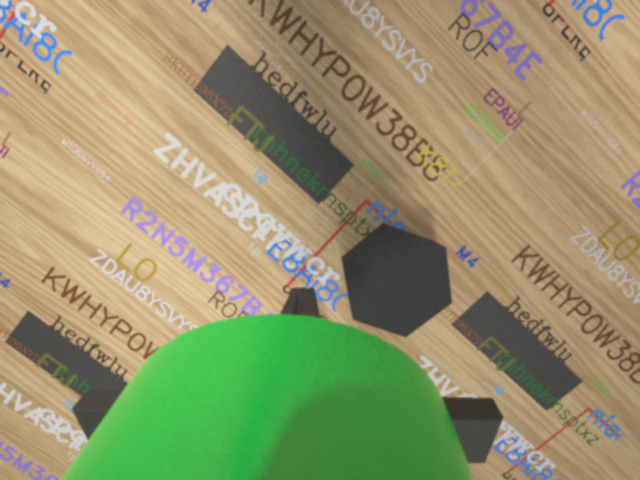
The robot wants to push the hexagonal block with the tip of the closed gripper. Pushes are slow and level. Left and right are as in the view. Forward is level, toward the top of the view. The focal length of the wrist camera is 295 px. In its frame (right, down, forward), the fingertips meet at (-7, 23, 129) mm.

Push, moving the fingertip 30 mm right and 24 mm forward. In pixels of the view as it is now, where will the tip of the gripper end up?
(374, 240)

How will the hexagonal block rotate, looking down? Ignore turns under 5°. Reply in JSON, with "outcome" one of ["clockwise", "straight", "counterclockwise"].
{"outcome": "clockwise"}

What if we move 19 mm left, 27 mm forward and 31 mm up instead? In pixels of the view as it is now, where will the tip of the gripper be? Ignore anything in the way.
(237, 248)

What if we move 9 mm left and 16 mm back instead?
(283, 327)
